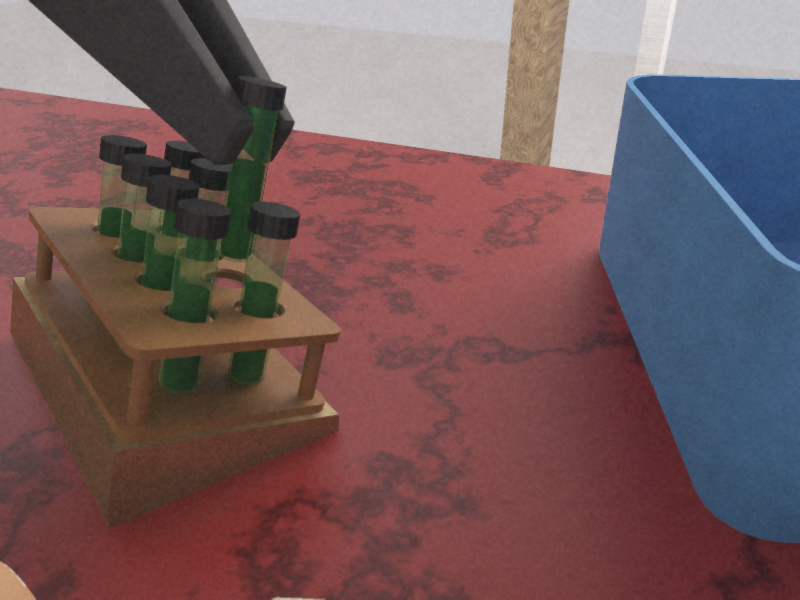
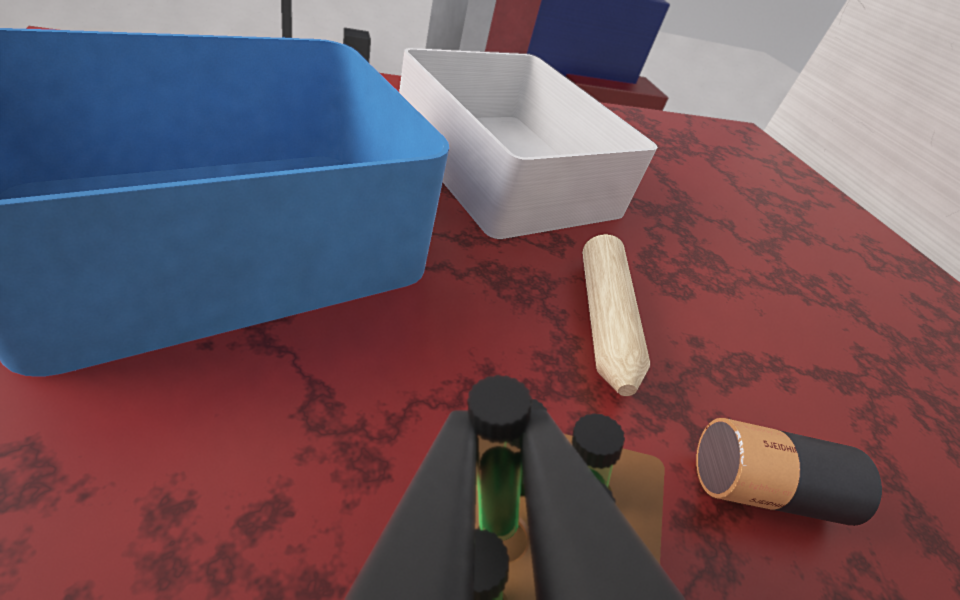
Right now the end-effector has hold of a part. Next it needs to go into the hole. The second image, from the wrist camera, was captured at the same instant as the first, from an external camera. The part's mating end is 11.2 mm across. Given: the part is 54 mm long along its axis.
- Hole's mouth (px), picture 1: [227, 278]
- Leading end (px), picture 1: [234, 256]
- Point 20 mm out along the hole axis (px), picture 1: [237, 217]
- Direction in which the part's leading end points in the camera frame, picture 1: [-0.22, 0.91, 0.35]
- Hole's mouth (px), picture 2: [503, 536]
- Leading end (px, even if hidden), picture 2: [498, 523]
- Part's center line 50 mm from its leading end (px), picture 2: [499, 409]
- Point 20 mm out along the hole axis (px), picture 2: [503, 499]
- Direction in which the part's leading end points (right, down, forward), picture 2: [0.02, 0.78, 0.62]
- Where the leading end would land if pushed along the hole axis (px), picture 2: [498, 535]
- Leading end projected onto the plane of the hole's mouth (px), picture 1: [231, 277]
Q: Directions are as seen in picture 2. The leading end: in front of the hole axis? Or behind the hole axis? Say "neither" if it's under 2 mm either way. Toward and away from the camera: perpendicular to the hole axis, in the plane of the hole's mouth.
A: neither
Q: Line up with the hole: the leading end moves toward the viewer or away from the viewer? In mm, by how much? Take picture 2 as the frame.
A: Toward, 0.2 mm
